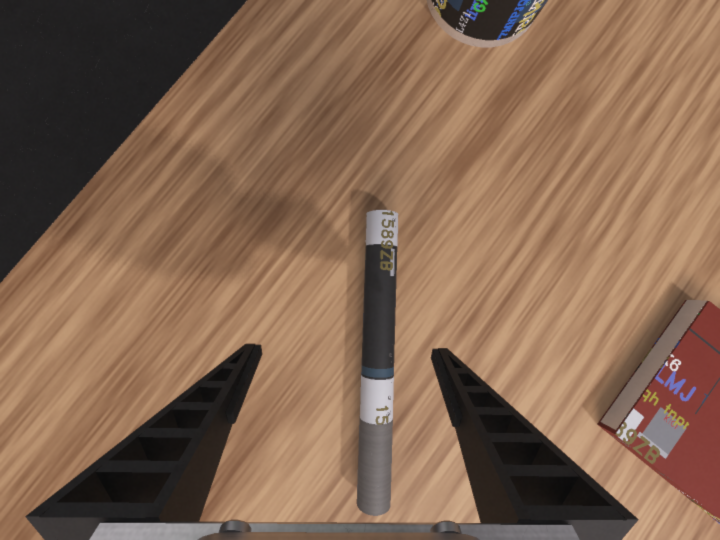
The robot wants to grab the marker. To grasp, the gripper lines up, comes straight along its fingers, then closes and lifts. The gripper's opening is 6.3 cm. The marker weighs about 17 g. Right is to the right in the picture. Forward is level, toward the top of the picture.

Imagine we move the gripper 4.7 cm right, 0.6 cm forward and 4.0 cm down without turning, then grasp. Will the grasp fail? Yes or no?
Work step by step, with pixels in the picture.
Open fingertips: (378, 319) and (501, 323)
Their height above the table: 0.4 cm
Way in: a finger hits the marker at (379, 340).
Answer: Yes

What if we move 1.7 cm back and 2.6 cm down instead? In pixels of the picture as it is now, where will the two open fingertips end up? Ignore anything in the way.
(277, 374) and (416, 377)

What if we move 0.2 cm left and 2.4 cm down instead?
(273, 338) and (413, 341)
